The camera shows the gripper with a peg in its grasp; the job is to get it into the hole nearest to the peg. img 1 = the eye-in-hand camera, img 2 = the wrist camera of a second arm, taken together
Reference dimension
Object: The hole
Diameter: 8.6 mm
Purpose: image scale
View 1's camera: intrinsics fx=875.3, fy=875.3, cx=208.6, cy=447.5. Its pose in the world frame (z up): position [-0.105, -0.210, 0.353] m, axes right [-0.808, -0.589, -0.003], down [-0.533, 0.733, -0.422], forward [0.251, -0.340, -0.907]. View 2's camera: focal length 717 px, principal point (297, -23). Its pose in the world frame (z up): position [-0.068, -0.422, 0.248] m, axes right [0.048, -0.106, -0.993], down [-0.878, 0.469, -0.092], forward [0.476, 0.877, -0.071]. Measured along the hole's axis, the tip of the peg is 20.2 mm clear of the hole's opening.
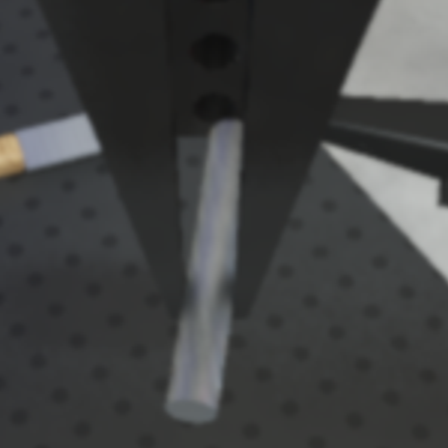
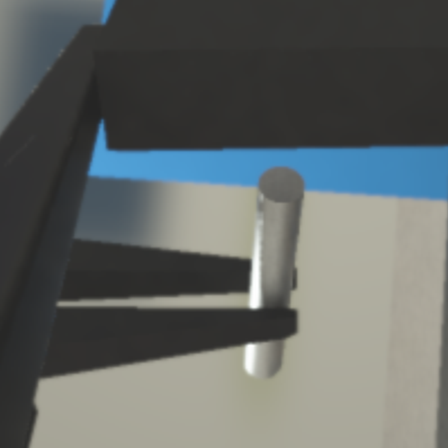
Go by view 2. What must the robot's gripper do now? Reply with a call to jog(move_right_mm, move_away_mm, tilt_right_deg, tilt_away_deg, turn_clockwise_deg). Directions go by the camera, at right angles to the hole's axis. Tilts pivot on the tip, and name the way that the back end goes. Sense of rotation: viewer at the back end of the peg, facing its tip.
jog(2.2, 3.2, 4, -7, 0)
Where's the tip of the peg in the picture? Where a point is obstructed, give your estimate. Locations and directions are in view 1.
(233, 136)
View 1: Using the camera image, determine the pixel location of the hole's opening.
(214, 52)
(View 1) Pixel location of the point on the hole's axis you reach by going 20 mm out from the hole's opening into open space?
(214, 144)
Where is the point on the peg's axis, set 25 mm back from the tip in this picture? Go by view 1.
(214, 257)
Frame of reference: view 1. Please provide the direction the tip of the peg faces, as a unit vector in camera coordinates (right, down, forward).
[0.13, -0.91, 0.39]
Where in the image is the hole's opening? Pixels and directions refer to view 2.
(295, 68)
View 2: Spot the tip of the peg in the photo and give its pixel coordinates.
(281, 184)
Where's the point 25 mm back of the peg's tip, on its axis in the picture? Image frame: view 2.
(272, 277)
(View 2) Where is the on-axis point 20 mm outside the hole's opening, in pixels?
(294, 169)
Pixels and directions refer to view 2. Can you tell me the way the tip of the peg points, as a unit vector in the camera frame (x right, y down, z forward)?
[0.08, -0.84, -0.54]
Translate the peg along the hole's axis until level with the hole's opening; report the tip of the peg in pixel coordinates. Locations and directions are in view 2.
(280, 80)
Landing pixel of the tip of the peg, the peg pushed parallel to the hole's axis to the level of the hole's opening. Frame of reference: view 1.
(232, 43)
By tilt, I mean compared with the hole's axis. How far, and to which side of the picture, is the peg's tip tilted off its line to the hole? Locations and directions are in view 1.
7° to the right
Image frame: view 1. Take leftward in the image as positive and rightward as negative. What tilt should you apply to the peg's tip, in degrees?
7°
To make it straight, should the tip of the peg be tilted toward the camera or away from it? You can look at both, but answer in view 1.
The tip should be tilted 4° toward the camera.
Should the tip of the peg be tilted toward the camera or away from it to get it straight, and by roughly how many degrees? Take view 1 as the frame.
Toward the camera, 4°
